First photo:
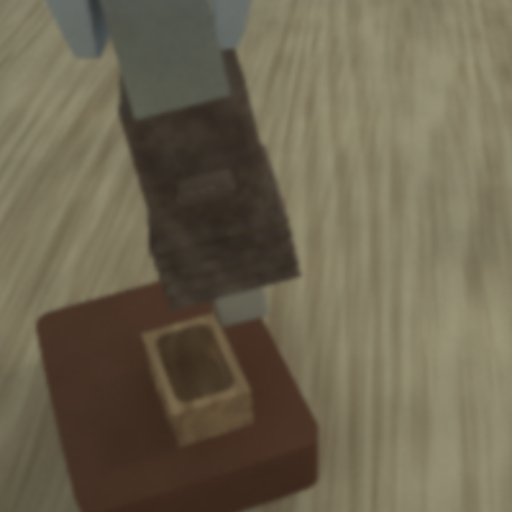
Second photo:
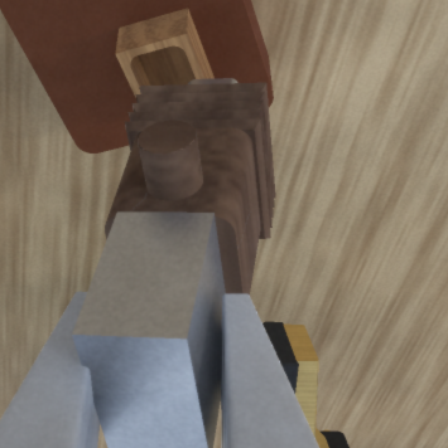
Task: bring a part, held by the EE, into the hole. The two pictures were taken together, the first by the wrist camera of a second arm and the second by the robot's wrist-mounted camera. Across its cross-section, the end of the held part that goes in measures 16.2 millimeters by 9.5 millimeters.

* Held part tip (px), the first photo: (239, 294)
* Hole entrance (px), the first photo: (193, 361)
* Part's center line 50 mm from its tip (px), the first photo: (169, 40)
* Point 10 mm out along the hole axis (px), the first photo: (187, 325)
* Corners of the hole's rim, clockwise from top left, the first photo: (152, 337), (208, 321), (238, 387), (177, 405)
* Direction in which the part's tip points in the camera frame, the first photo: [0.15, 0.78, 0.61]
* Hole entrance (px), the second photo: (169, 86)
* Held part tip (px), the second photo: (217, 113)
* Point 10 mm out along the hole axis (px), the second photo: (167, 115)
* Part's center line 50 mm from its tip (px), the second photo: (169, 304)
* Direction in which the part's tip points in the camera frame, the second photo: [0.16, -0.59, 0.79]
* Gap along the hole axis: 13.7 mm
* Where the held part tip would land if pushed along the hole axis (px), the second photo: (216, 72)
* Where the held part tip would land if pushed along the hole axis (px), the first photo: (244, 345)
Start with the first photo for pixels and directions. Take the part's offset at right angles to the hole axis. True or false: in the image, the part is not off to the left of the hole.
True
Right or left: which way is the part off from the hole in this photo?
It's off to the right.
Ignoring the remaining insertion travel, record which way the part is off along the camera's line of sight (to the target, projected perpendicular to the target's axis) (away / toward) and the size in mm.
Away, 2.5 mm
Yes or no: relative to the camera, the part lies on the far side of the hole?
Yes
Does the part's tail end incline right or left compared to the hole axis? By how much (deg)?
Left, 8 degrees
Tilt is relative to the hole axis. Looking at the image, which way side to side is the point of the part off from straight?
Right
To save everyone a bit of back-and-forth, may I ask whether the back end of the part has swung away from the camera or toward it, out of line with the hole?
Away
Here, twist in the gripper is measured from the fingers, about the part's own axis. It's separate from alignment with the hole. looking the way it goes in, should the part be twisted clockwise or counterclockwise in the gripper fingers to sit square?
clockwise
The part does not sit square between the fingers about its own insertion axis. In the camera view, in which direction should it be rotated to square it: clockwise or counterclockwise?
Clockwise
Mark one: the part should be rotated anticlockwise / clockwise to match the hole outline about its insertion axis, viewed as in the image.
anticlockwise
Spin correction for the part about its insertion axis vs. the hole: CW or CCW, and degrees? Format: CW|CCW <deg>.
CCW 11
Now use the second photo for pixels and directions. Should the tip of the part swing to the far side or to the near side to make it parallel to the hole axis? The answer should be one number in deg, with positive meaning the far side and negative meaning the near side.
-4
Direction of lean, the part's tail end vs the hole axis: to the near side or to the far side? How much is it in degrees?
Near side, 4 degrees
